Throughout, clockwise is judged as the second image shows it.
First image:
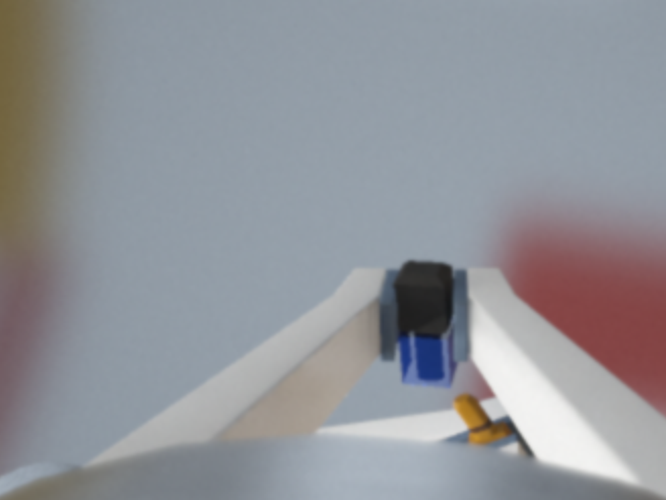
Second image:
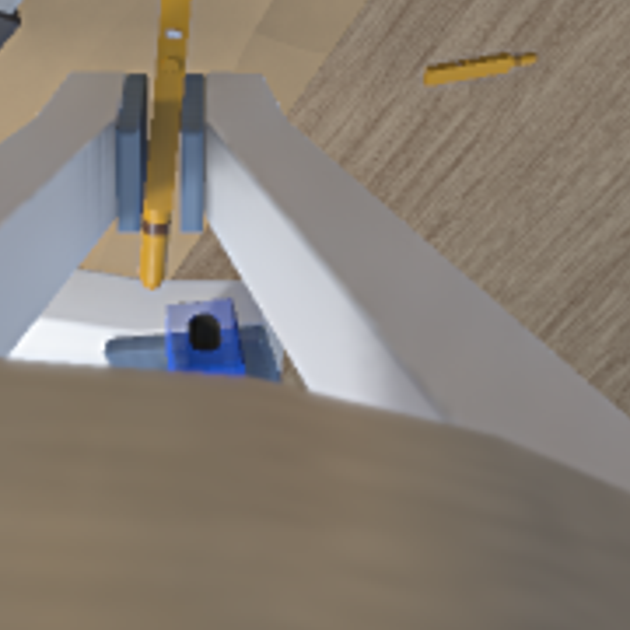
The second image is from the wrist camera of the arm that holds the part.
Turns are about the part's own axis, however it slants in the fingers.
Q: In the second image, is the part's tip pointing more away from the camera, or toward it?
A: Away
